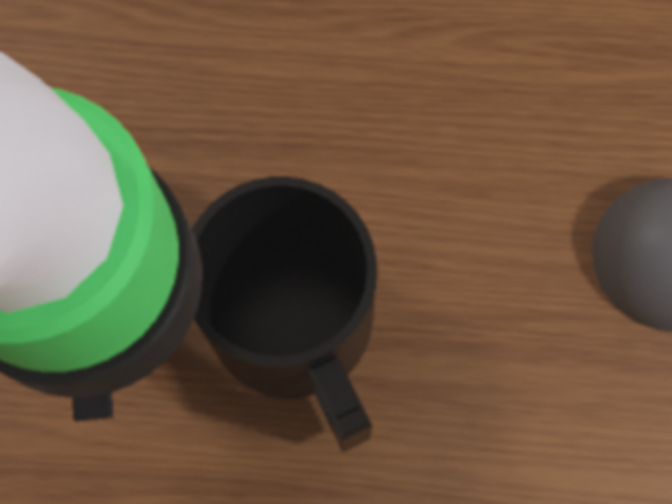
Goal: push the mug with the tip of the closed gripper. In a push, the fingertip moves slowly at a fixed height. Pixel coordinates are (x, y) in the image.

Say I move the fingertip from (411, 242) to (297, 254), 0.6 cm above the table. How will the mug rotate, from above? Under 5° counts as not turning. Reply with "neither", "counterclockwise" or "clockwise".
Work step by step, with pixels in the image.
In the image, it goes mostly left.
The center of mass is at (293, 312). Projected to the push's height, it's at (296, 327).
The push's line passes above the center of mass.
Pushing left, above the center of mass, turns it counterclockwise.
Answer: counterclockwise
